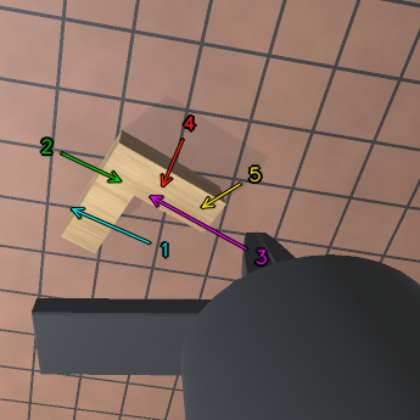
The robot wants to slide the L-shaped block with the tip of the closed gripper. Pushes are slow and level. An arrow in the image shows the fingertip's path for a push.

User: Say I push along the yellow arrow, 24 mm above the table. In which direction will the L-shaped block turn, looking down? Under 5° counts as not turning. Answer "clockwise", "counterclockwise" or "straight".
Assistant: clockwise

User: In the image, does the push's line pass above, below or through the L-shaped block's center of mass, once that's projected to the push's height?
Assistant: Below it

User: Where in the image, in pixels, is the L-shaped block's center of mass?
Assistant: (136, 191)

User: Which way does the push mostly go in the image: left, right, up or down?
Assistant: left
